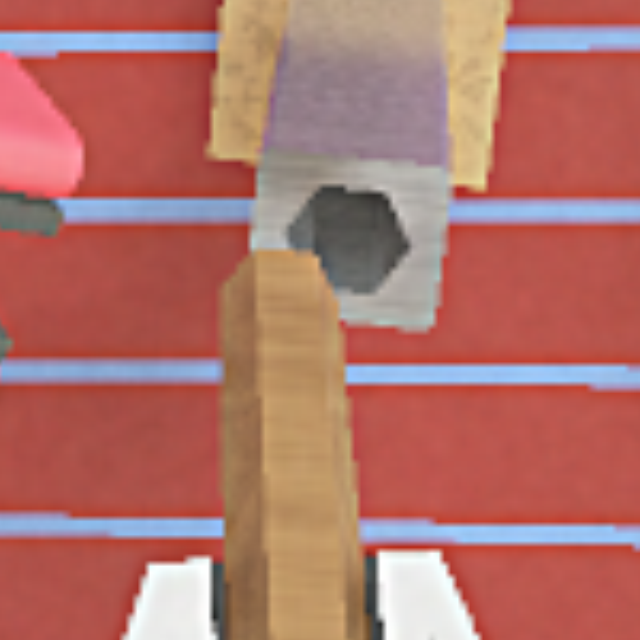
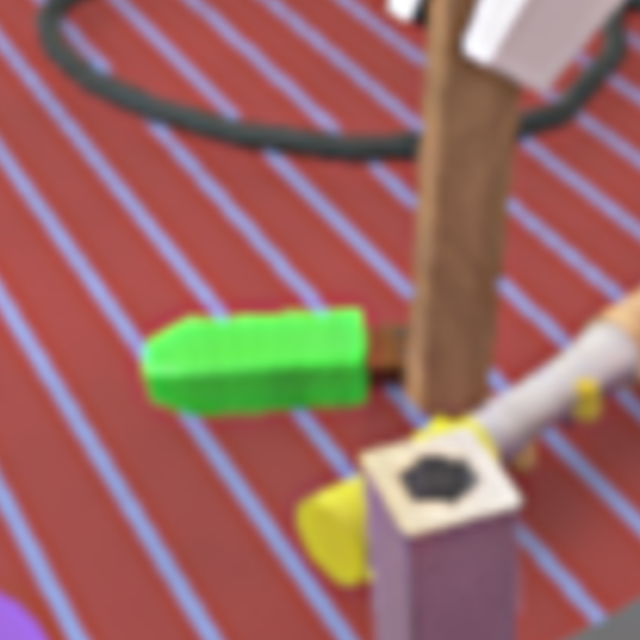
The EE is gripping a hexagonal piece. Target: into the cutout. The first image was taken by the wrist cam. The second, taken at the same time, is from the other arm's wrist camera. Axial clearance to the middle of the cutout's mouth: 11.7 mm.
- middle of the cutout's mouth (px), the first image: (347, 240)
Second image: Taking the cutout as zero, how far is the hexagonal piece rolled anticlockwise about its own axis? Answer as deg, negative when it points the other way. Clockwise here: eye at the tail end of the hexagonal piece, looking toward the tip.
-1
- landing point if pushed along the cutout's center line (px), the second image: (449, 505)
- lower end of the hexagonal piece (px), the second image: (446, 405)
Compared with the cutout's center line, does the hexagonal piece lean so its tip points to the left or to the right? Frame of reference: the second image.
left
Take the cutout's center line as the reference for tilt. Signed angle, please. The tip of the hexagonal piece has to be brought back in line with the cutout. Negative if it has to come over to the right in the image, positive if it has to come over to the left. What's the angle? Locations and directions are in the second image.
-6°
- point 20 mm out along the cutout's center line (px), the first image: (339, 361)
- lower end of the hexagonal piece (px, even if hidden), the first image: (278, 291)
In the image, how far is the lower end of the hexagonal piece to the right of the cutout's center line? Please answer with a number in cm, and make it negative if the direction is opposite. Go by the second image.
0.09
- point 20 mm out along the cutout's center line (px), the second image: (432, 301)
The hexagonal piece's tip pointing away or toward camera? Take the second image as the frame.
toward
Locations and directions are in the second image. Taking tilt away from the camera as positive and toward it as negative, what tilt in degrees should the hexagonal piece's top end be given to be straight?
-8°
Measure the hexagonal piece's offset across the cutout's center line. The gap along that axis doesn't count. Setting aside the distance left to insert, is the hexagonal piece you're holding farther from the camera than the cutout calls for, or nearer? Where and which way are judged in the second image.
Nearer
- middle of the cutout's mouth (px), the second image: (439, 478)
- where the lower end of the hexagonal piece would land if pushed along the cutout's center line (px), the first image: (287, 224)
